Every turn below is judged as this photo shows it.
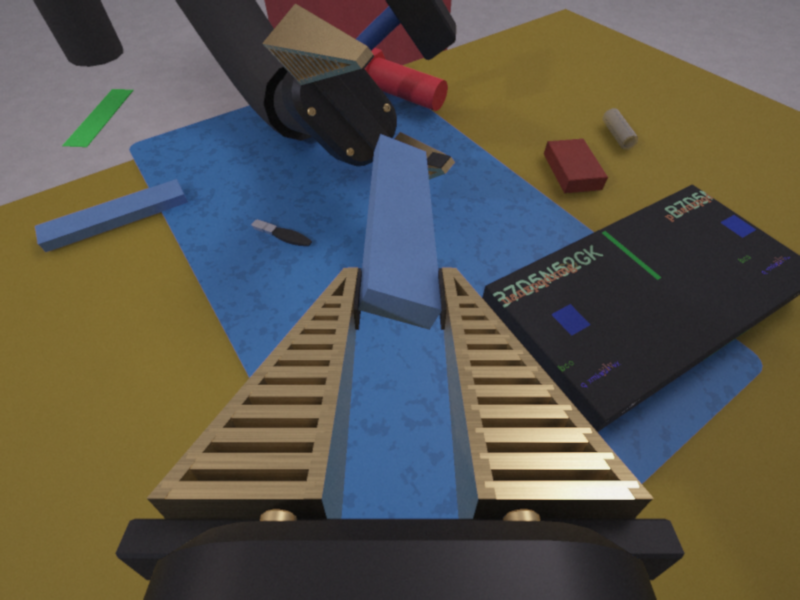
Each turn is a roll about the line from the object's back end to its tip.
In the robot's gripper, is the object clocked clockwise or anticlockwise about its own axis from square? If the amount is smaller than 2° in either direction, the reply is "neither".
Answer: clockwise
